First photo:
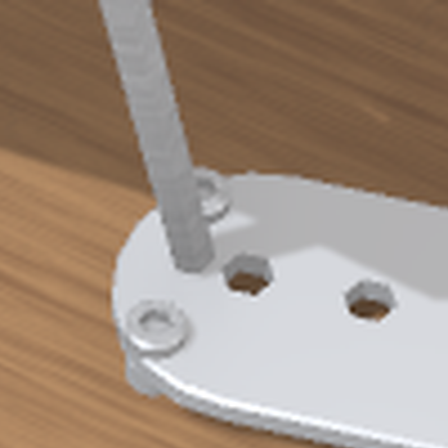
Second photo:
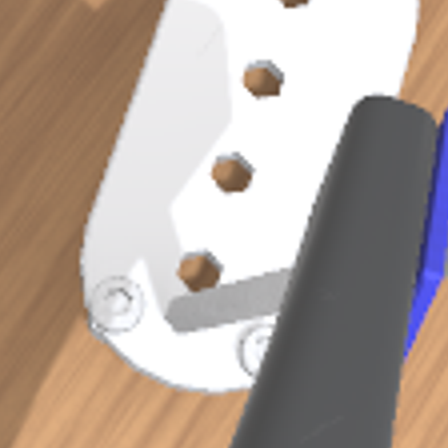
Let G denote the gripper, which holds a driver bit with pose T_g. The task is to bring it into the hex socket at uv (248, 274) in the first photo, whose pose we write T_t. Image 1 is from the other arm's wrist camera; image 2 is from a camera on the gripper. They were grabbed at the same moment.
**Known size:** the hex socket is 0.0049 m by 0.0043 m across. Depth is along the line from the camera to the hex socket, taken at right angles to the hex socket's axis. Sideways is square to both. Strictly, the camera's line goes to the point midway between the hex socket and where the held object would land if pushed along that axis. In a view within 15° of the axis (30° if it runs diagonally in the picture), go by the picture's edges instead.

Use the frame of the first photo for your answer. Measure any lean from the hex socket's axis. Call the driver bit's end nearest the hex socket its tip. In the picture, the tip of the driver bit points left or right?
right
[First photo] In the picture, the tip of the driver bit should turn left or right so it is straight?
left
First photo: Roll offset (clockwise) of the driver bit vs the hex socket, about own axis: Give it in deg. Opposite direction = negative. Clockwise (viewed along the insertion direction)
0
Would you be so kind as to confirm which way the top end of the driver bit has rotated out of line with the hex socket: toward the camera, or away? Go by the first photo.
Toward
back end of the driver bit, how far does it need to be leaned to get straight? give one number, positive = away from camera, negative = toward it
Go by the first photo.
+11°
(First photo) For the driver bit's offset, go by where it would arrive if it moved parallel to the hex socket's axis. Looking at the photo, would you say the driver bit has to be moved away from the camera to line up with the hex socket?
No
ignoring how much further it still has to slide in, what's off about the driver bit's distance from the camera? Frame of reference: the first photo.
it's too far
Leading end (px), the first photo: (193, 255)
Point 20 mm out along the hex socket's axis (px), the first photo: (259, 109)
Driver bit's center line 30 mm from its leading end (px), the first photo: (139, 55)
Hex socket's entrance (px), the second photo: (200, 271)
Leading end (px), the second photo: (183, 315)
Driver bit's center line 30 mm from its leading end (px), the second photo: (281, 291)
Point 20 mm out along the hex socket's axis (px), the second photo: (228, 210)
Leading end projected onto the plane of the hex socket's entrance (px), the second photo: (183, 316)
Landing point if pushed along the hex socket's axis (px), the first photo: (193, 260)
